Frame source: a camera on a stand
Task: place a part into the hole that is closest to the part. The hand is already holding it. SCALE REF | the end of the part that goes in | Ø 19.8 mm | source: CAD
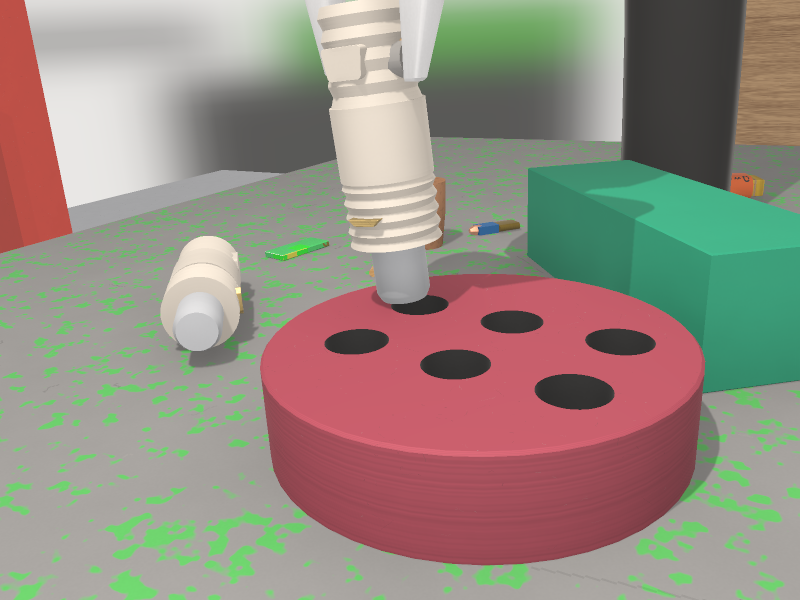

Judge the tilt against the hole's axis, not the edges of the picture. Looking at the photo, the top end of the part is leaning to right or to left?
left
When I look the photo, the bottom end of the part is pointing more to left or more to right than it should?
right
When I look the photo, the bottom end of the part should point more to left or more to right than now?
left
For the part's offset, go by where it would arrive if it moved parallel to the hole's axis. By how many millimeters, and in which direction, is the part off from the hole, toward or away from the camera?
2.3 mm away from the camera
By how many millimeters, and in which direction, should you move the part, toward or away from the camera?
2.3 mm toward the camera
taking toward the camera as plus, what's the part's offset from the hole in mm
-2.3 mm
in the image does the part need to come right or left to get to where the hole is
right
